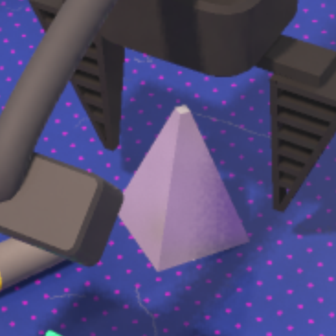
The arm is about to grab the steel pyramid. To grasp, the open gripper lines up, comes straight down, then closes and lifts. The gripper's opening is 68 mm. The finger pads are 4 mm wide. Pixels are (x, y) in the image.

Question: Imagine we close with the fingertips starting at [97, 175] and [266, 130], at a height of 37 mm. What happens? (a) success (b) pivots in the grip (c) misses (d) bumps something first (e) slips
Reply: a
